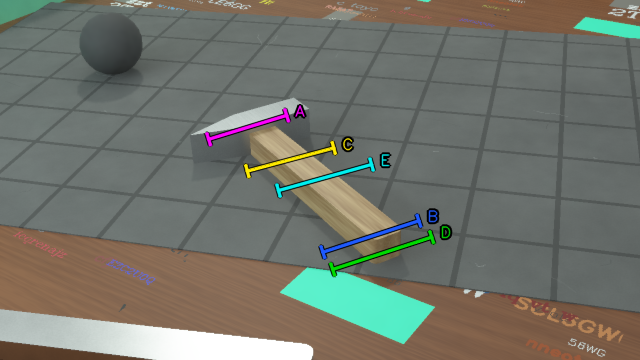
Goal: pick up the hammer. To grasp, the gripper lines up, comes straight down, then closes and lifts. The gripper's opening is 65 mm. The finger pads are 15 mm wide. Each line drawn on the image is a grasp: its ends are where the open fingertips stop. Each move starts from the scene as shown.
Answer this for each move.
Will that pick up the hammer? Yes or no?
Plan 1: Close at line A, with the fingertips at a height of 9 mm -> No
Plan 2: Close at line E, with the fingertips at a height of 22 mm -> No
